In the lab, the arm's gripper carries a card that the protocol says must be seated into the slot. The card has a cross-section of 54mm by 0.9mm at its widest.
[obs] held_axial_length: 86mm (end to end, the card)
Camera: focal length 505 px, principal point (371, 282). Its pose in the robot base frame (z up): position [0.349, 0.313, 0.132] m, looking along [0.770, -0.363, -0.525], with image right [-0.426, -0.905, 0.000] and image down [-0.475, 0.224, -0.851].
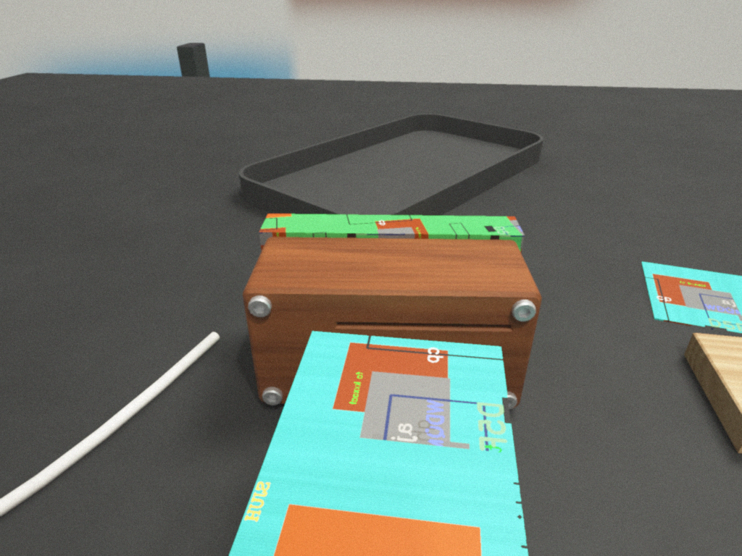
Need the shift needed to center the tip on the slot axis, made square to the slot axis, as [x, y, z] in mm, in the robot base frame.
[-2.9, -5.7, -4.6]
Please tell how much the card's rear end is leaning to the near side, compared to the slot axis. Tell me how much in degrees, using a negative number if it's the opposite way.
0
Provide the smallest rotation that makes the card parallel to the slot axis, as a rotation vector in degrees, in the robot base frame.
[0, 1, 6]
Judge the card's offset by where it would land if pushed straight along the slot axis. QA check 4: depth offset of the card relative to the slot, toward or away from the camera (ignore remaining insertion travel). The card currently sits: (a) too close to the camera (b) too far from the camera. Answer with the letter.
a
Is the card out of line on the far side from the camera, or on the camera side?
On the camera side, 5.2 mm.
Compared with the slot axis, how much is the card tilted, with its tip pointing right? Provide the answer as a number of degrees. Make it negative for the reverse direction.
6
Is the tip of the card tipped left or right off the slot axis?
Right
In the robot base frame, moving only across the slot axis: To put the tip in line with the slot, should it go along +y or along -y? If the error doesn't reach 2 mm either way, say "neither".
-y
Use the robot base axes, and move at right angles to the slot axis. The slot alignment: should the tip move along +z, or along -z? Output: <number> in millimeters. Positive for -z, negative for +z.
4.6
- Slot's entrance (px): (423, 326)
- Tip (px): (404, 339)
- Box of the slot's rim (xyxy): [339, 323, 508, 329]
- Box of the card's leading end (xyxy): [317, 331, 495, 348]
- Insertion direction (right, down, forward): [0.03, -0.52, 0.85]
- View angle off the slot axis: 37°
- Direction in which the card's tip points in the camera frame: [0.13, -0.53, 0.84]
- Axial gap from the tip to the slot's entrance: 12.6 mm
